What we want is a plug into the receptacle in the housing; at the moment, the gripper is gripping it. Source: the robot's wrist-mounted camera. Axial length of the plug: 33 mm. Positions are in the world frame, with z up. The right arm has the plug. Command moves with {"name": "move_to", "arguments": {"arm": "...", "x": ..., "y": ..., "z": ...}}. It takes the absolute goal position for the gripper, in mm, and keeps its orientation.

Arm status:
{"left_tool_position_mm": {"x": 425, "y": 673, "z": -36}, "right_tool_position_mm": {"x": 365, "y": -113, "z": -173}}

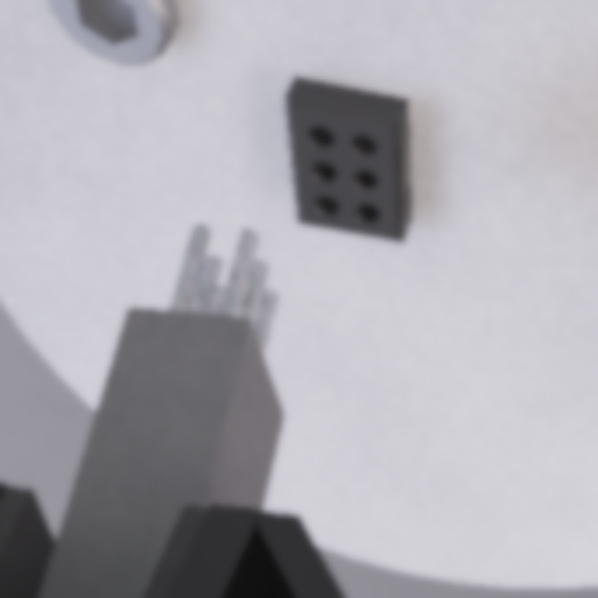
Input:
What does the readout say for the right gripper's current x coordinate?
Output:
365

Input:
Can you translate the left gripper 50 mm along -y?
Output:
{"name": "move_to", "arguments": {"arm": "left", "x": 425, "y": 623, "z": -36}}
